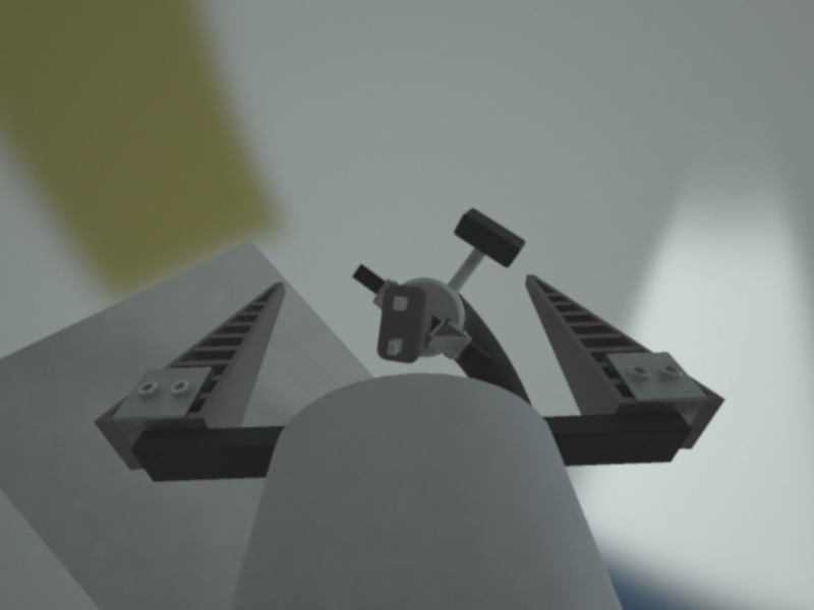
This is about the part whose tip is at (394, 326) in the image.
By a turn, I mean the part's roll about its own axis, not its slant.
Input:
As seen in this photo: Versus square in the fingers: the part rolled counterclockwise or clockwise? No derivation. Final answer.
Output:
Counterclockwise
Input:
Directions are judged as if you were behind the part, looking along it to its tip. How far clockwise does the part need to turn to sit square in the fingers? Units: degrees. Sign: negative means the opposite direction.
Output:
-28
